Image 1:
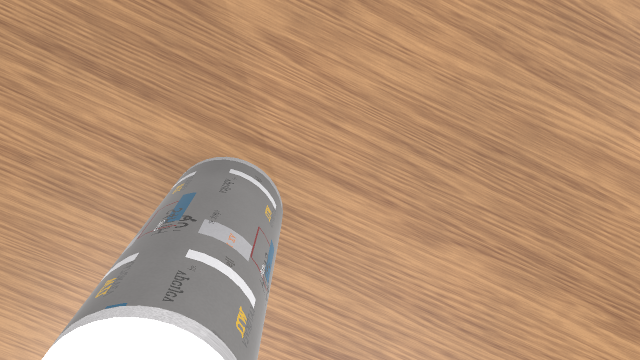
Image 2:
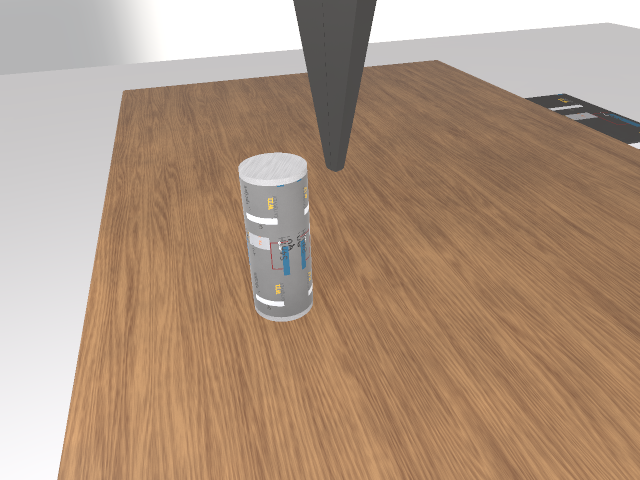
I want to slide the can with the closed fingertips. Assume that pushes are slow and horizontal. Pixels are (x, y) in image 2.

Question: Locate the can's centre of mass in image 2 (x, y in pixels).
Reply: (278, 239)
